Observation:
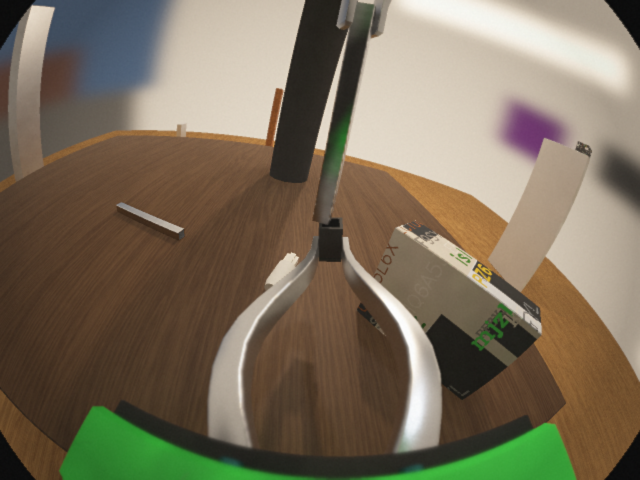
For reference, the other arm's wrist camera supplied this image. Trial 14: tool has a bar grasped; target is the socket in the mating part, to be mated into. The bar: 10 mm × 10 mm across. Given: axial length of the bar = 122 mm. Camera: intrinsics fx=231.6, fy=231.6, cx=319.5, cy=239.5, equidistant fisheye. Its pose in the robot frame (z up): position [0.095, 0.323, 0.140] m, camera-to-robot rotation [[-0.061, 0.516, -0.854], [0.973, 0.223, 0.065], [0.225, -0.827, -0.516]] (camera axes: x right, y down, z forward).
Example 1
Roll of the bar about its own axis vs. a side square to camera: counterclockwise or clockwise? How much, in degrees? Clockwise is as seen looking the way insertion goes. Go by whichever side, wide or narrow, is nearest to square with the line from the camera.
Can't tell exactly from this view: somewhere between 27 degrees clockwise and 1 degree counterclockwise. A closer look or another angle would help.

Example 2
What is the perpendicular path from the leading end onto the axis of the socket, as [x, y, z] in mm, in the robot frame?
[2.3, 5.2, 1.1]

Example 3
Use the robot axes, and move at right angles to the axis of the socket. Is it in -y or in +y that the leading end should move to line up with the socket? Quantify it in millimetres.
5.2 mm +y

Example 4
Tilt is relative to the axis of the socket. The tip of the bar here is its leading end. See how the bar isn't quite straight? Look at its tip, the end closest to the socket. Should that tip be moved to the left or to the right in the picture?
Right

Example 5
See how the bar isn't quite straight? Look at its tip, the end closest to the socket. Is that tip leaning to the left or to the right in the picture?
Left

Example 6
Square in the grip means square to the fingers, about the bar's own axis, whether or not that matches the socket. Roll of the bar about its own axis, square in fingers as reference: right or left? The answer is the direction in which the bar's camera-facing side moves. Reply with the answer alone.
Left

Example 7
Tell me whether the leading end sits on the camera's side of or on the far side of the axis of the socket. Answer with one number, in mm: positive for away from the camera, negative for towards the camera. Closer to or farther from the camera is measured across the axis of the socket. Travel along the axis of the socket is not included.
2.5

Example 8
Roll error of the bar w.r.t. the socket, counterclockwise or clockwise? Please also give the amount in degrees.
Can't tell exactly from this view: somewhere between 24 degrees clockwise and 4 degrees counterclockwise. I'd look again from closer, or from another side.

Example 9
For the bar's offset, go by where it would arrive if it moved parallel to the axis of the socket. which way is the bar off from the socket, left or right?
left

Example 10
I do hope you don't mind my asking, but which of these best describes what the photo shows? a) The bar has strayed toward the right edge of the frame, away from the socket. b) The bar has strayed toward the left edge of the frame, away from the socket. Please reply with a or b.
b

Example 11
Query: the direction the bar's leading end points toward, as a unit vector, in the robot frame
[-0.05, 0.05, -1.00]
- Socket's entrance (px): (331, 222)
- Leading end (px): (322, 219)
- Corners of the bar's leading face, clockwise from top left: (316, 213), (331, 217), (328, 225), (311, 220)
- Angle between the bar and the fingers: 0 degrees
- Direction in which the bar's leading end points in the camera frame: [-0.17, 0.81, 0.56]
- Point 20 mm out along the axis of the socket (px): (331, 191)
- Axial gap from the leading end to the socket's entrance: 1.1 mm
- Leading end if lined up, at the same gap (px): (331, 221)
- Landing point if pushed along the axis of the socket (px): (322, 220)
